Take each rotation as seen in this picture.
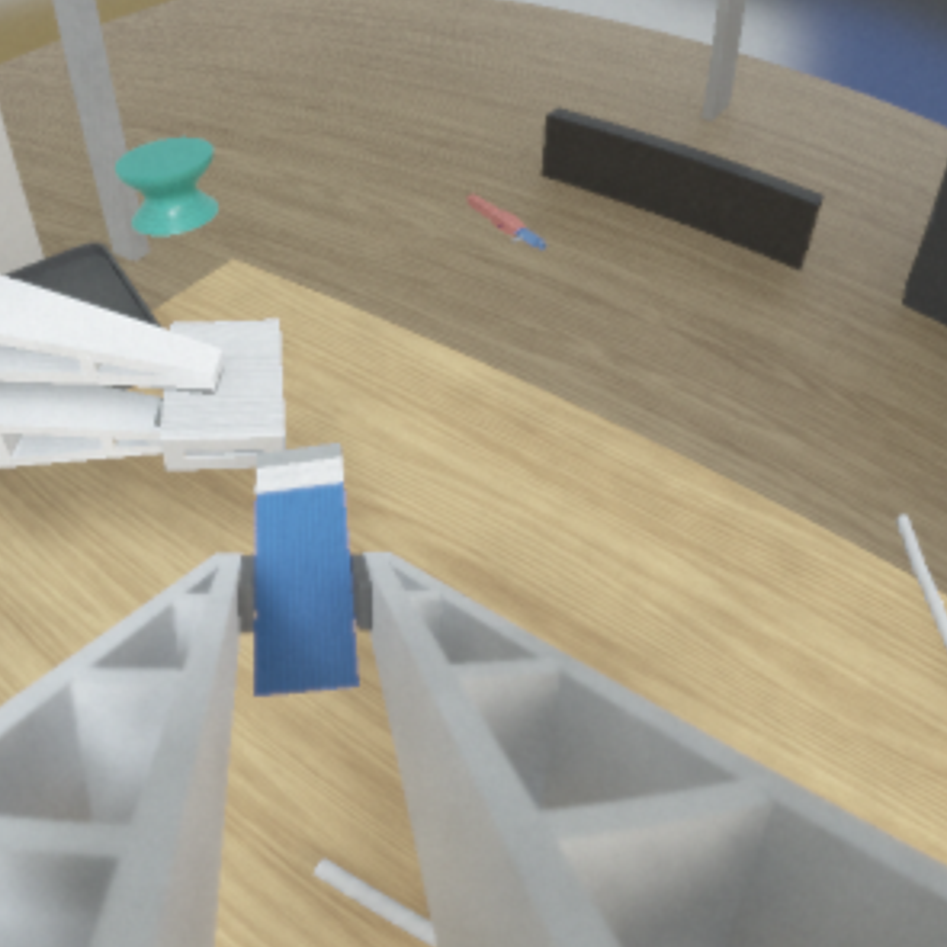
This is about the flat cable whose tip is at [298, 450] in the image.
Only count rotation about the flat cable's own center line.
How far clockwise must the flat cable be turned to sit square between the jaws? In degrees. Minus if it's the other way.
+11
